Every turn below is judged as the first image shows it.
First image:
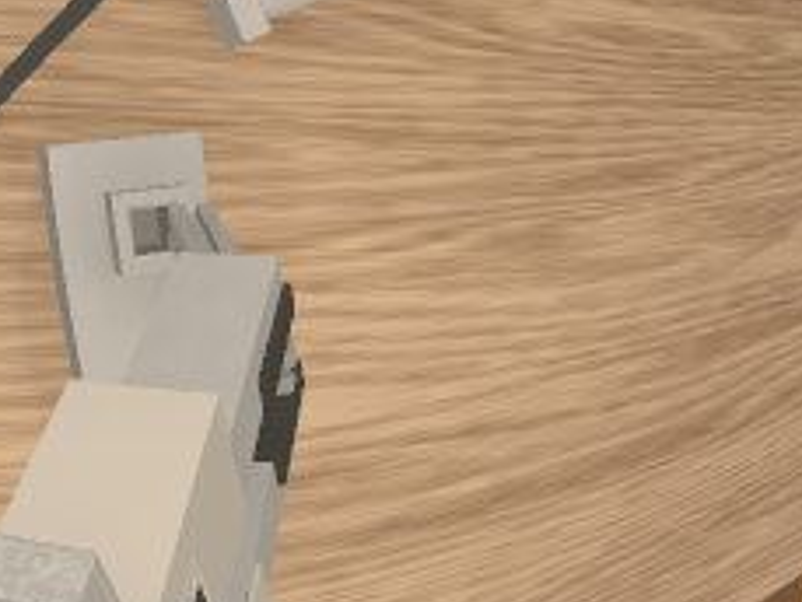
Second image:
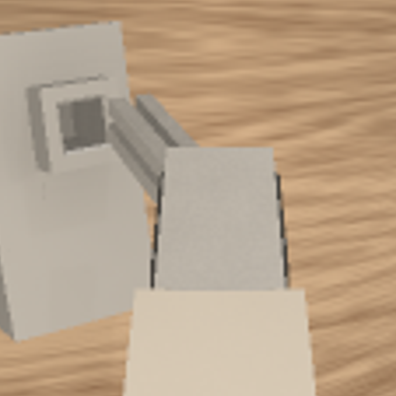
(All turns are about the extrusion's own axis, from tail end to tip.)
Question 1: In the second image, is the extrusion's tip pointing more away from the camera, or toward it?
away
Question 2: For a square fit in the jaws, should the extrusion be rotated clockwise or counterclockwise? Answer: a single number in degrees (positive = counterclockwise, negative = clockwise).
9
